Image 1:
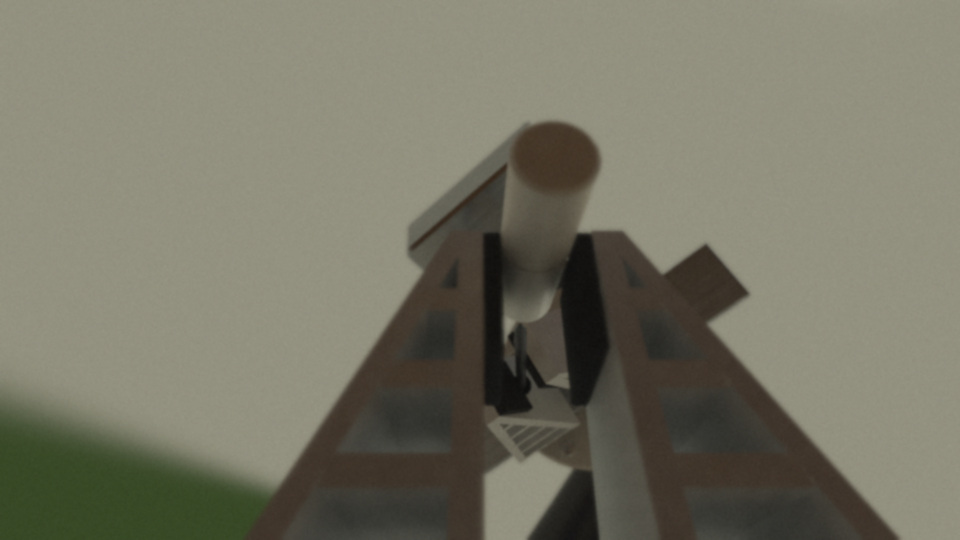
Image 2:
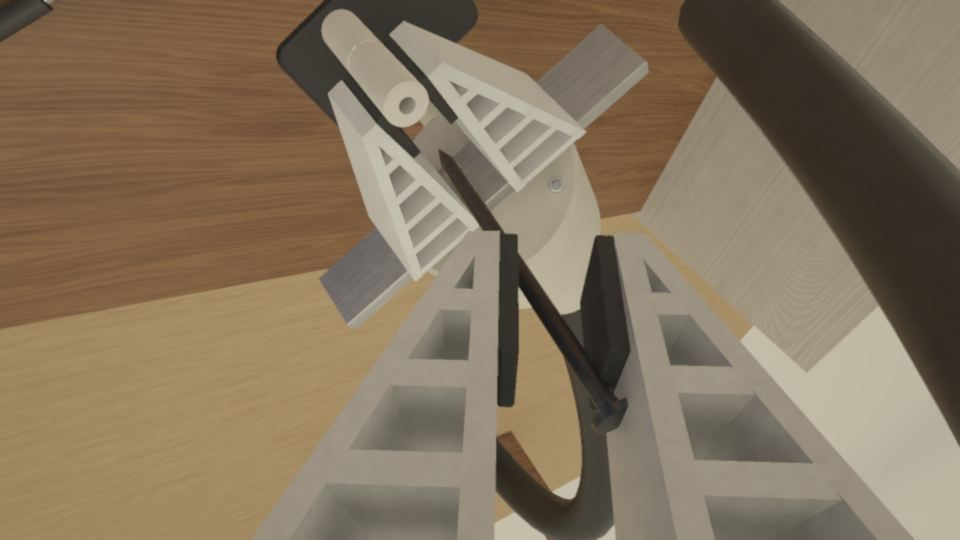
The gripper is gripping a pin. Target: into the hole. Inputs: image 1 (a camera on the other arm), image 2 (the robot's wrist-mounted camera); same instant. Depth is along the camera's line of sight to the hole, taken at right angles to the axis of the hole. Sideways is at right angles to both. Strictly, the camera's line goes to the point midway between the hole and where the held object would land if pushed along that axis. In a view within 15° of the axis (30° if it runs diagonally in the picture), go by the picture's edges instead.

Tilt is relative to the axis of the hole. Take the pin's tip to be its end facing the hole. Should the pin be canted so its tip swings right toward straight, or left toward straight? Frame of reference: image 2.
Left

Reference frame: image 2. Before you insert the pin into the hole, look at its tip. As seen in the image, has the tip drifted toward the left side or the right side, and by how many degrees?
The right side, 5 degrees

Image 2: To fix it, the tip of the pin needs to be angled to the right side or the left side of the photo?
It needs to be angled to the left side.

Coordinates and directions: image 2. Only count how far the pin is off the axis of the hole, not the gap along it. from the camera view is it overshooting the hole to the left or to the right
to the left

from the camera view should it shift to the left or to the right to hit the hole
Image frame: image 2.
to the right

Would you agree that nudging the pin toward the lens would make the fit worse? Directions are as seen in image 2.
Yes

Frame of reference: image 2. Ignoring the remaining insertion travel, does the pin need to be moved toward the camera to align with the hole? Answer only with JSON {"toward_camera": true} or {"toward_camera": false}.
{"toward_camera": false}
